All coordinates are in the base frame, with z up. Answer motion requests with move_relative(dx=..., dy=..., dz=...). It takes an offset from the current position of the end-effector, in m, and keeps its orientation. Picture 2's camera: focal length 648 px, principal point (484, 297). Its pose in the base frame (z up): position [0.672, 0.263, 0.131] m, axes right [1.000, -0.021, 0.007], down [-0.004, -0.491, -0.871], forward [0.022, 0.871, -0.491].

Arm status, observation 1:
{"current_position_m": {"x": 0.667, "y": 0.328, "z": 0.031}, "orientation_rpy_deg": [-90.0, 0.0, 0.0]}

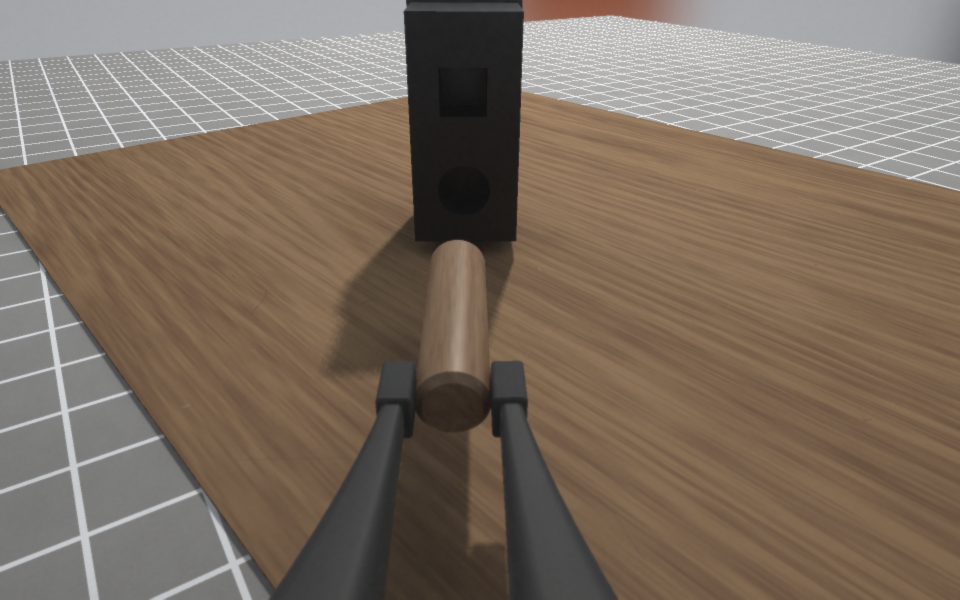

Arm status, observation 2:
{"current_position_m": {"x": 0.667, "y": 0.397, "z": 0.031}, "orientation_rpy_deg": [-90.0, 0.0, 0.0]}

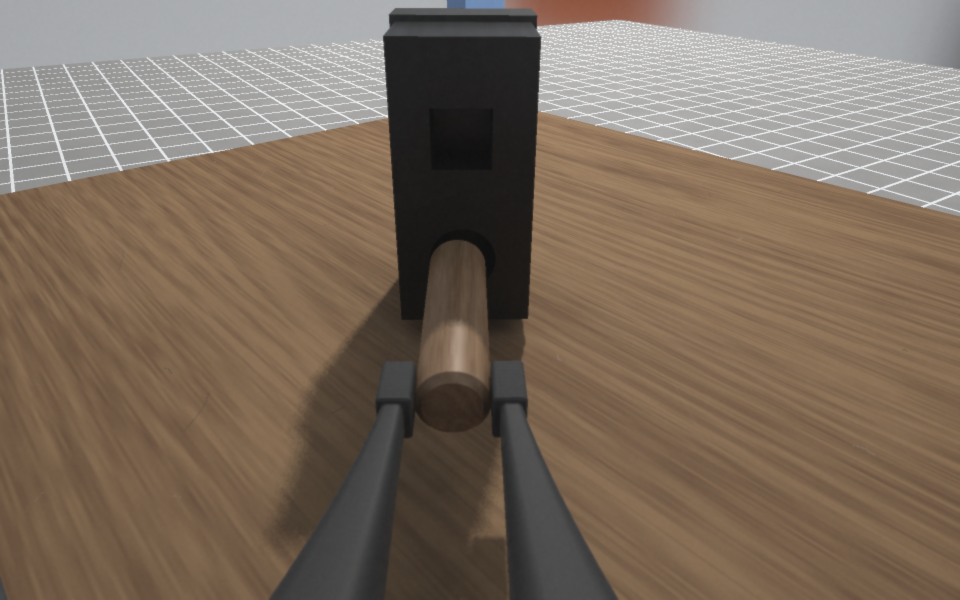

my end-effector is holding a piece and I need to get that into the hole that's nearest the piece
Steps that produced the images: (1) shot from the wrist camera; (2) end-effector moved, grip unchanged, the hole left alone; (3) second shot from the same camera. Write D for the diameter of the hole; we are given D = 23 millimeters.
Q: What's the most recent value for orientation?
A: [-90.0, 0.0, 0.0]
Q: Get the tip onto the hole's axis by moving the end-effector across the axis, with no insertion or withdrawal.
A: move_relative(dx=0.002, dy=0.000, dz=0.000)
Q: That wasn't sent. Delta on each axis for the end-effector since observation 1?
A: {"x": 0.000, "y": 0.069, "z": 0.000}
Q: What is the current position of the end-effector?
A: {"x": 0.667, "y": 0.397, "z": 0.031}
